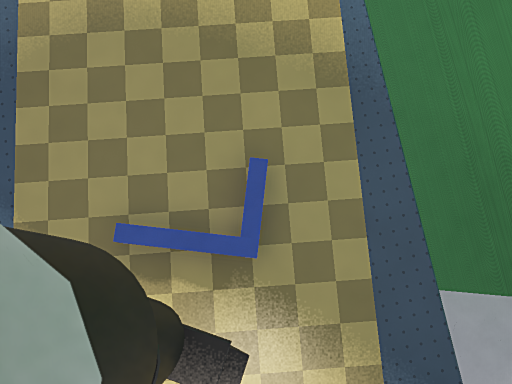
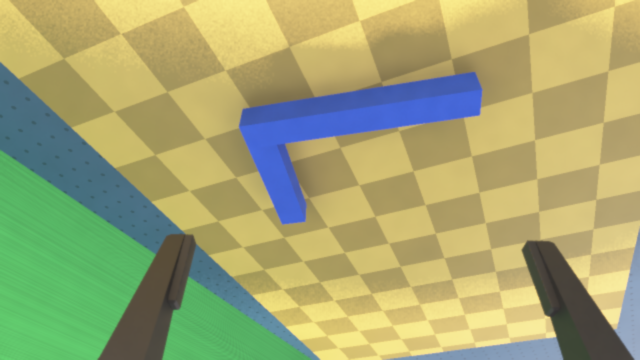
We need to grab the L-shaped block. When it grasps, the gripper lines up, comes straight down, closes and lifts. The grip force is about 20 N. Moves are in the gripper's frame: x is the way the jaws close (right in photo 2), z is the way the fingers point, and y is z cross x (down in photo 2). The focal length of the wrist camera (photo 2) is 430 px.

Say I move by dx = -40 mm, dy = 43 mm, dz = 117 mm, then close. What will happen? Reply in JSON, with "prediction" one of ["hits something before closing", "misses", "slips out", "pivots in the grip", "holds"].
{"prediction": "hits something before closing"}

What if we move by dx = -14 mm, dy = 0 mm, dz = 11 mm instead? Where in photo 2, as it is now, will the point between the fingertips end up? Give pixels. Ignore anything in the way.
(304, 205)

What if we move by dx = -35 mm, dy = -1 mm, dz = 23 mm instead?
(231, 170)

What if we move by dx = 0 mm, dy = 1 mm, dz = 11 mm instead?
(357, 208)

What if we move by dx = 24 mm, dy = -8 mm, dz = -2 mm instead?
(466, 230)

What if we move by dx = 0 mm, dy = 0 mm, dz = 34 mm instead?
(353, 146)

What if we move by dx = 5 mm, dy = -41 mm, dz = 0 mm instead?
(408, 107)

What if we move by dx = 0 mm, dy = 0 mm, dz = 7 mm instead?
(358, 218)

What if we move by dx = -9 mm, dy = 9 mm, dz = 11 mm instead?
(322, 225)
